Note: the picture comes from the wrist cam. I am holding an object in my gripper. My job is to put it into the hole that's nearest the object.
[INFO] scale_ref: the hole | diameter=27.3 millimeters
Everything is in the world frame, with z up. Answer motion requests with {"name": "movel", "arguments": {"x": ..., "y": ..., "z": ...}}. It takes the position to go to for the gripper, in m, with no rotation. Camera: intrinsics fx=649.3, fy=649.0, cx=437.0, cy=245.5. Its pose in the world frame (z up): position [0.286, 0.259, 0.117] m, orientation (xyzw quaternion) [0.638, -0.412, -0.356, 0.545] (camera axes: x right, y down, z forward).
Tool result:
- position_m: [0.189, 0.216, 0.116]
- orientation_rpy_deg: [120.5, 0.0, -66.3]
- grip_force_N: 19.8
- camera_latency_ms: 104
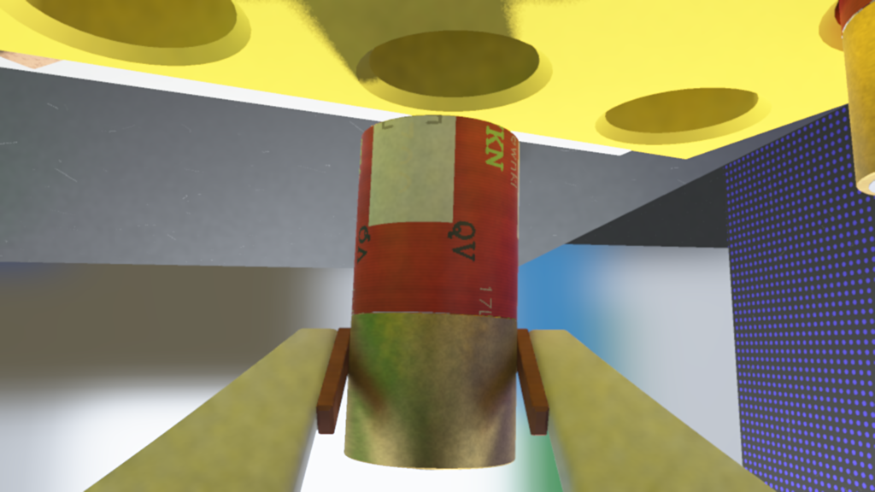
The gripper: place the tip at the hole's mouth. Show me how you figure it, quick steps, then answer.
Now at [0.189, 0.216, 0.116]
Move by [0.005, 0.000, -0.009]
x: 0.189 + 0.005 = 0.194
y: 0.216 + 0.000 = 0.216
z: 0.116 - 0.009 = 0.107
Answer: {"name": "movel", "arguments": {"x": 0.194, "y": 0.216, "z": 0.107}}
